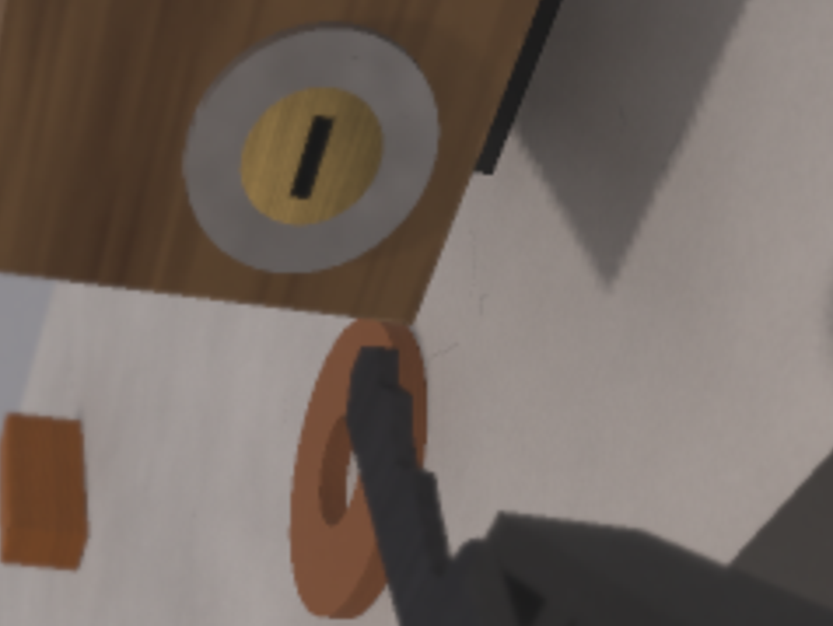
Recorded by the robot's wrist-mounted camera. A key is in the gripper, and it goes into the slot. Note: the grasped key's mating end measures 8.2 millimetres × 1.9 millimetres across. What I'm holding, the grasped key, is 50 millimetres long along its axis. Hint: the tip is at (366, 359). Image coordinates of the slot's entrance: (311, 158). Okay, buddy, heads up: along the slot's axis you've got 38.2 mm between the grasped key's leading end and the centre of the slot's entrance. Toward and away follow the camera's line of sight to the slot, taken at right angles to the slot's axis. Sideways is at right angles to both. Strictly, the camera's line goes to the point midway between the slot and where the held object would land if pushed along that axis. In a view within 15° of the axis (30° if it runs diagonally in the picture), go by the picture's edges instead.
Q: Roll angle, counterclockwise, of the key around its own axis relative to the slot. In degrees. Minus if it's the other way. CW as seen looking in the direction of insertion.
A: -1
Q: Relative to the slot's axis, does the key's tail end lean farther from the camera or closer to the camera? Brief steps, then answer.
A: If it were straight, the key would be seen about 34° from end-on
It's seen about 39° from end-on
Its tail end leans 39 - 34 = 5° farther from the camera, so its tip points closer to the camera
Final answer: Farther
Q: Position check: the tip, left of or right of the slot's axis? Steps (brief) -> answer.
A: Tip at (366, 359), slot at (311, 158)
Gap along the axis ≈ 38.2 mm
Pushed straight in, it lands at (291, 154)
Its miss has a component of 17.4 px left
Scale that way ≈ 10.61 px/mm
Offset = 17.4 / 10.61 = 1.6 mm
Final answer: Left
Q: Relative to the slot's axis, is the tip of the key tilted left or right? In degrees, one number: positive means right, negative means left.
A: 3
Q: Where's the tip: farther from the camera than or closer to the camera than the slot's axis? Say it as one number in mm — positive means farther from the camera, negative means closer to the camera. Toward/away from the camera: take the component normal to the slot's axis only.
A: -1.3
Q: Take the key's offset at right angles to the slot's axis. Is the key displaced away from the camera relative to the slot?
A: No
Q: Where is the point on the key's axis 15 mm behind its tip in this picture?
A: (400, 476)
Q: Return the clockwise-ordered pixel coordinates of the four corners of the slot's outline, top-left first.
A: (313, 114), (335, 117), (309, 199), (288, 196)
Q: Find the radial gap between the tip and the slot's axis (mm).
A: 2.1
